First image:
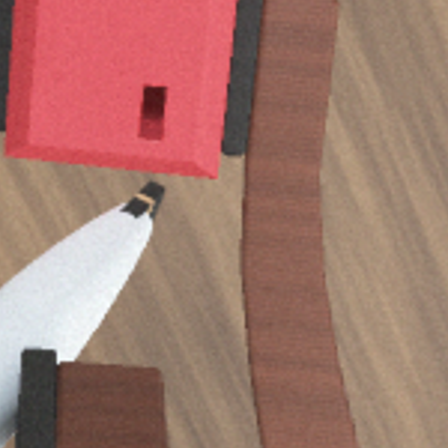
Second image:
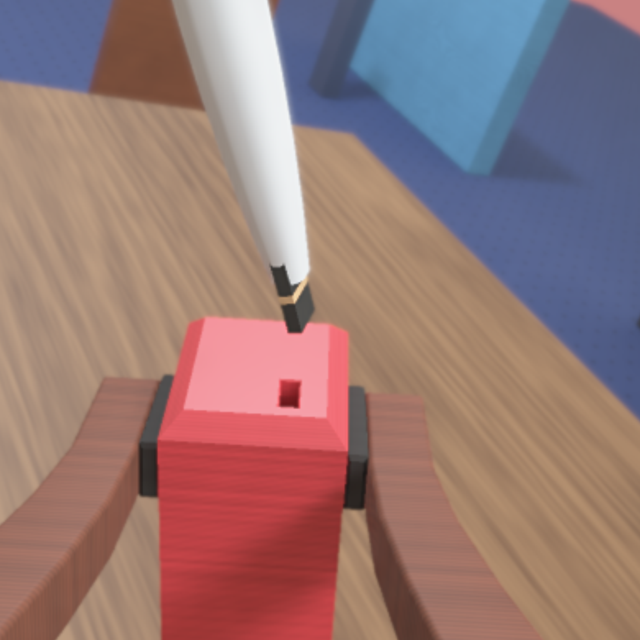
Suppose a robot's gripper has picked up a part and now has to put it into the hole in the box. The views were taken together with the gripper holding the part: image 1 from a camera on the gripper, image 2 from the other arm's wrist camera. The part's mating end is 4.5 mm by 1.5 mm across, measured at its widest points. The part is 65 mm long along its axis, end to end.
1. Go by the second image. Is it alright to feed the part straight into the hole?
No. Swing the part's tail end 15° right, pivoting on its tip. Turn it 15° counterclockwise, as seen from its tail end. Move the part 0.9 mm left and 4.2 mm away from the camera. Then push it straight in.
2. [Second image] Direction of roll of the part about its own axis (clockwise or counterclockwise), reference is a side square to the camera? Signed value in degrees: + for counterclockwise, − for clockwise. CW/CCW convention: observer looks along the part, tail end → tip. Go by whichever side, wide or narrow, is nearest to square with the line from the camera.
-25
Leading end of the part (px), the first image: (150,205)
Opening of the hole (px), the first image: (151,113)
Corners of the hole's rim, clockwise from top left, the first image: (142,85), (166,87), (161,141), (137,139)
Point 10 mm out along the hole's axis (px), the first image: (144,152)
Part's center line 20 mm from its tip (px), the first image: (66,294)
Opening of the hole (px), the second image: (289,393)
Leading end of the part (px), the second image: (301,322)
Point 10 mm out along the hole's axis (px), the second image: (293,313)
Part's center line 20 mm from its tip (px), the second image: (254,136)
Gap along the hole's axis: 11.4 mm
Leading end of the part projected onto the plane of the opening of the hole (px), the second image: (296,416)
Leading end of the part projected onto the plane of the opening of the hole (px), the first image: (158,157)
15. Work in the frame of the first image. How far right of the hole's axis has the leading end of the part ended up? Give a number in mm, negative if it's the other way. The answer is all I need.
+1.2
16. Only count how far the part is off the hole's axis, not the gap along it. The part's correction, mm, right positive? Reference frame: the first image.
-1.2 mm
